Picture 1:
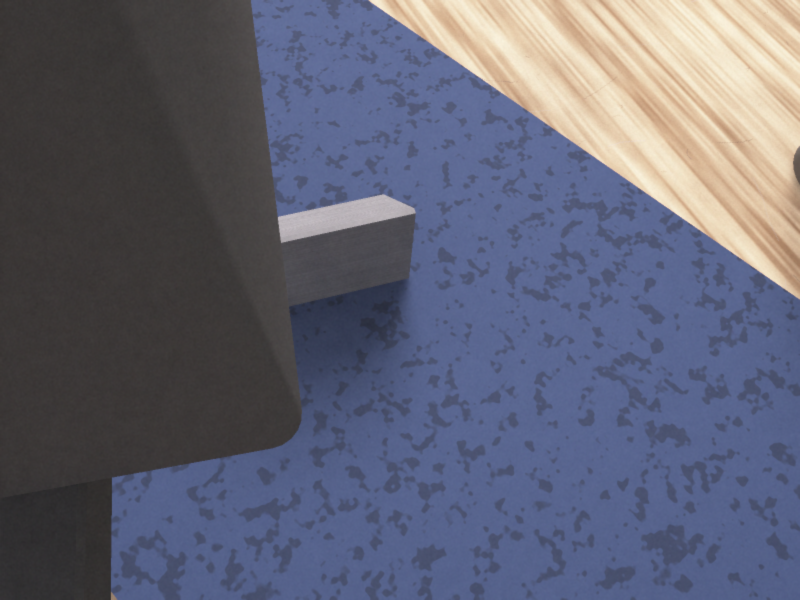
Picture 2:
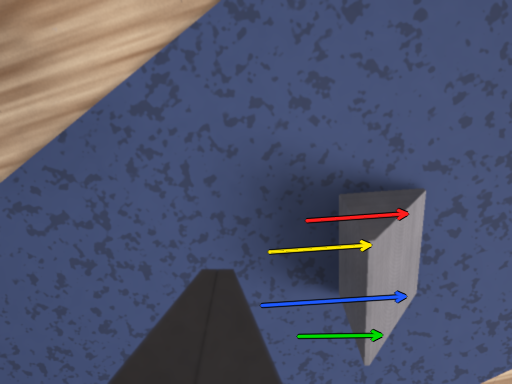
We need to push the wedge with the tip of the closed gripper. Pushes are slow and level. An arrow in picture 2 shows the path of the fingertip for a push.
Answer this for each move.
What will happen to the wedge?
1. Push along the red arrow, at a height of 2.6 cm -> It slides, and turns clockwise by about 45° (seen from above).
